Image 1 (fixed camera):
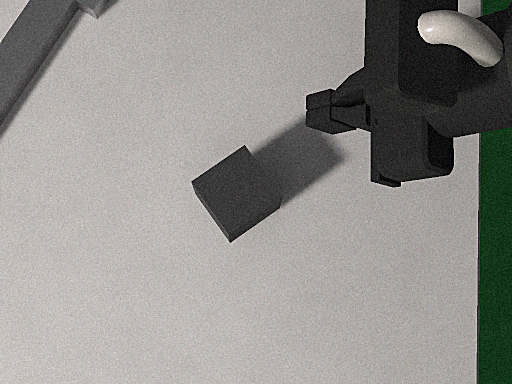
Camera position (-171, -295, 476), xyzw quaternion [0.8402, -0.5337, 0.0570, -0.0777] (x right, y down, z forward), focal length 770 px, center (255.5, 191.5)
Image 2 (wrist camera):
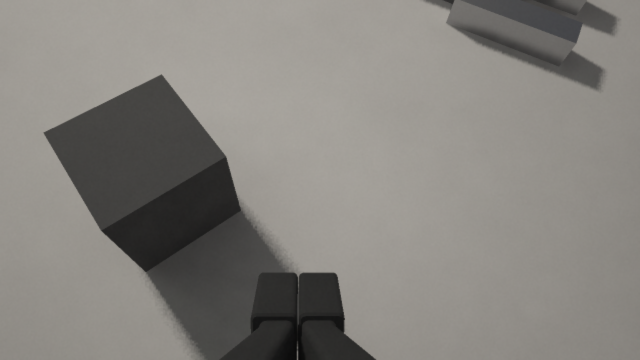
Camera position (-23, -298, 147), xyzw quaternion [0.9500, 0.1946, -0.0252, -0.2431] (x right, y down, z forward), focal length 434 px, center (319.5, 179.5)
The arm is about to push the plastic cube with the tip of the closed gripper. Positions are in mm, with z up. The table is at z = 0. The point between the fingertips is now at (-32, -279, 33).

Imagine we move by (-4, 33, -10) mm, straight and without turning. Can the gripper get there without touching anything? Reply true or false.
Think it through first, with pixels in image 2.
Path of the gripper's tip: (297, 317) to (329, 218)
Height above the table: 33 mm to 23 mm
Nothing is in the way.
Answer: true
